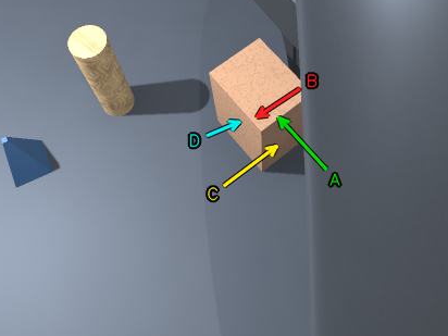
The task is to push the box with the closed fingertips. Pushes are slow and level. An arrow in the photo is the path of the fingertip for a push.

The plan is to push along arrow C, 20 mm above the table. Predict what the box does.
It slides, and turns counterclockwise by about 30° (seen from above).
